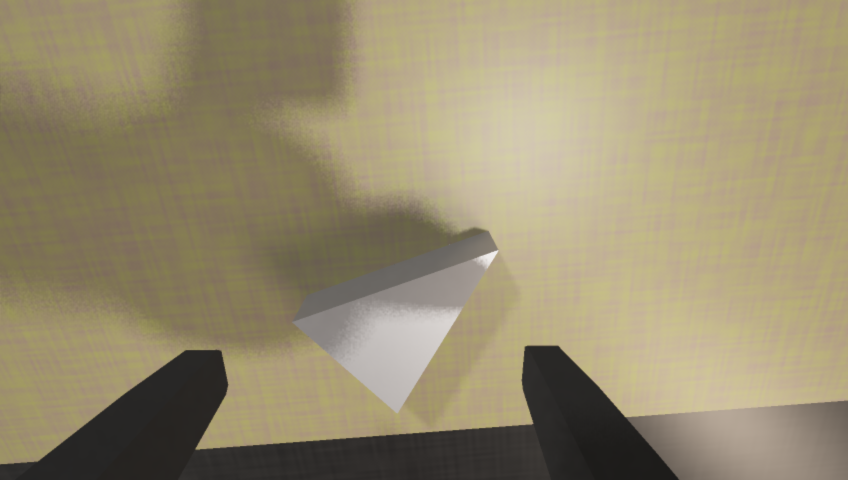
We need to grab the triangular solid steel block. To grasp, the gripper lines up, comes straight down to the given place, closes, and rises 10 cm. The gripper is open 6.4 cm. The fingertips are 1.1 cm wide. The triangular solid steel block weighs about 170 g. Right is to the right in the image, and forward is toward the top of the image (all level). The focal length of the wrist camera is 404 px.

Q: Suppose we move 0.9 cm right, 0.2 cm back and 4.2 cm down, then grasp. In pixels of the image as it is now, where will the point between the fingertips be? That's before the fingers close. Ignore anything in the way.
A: (415, 288)

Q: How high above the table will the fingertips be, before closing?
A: 0.5 cm

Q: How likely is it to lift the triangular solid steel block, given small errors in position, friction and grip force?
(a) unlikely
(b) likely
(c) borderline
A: c
